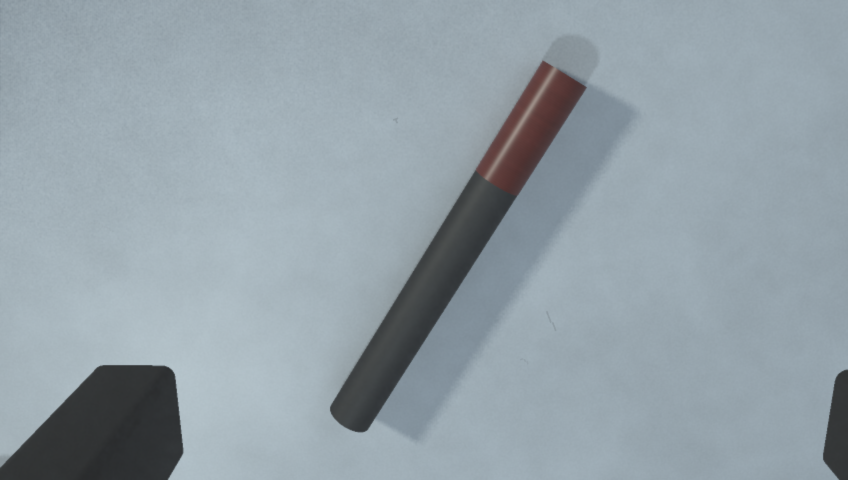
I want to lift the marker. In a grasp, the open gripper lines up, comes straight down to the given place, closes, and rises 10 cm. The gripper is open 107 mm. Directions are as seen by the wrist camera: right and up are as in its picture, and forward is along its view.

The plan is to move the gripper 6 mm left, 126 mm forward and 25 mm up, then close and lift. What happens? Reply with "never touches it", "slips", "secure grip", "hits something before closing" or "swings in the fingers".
slips

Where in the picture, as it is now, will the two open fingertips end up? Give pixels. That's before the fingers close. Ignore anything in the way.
(284, 252) and (608, 252)

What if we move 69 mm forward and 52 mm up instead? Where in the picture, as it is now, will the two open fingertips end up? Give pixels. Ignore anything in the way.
(266, 148) and (683, 147)

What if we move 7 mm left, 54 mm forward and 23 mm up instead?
(222, 264) and (674, 265)

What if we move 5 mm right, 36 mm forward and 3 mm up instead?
(260, 358) and (761, 361)

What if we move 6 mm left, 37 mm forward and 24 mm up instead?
(209, 259) and (707, 260)
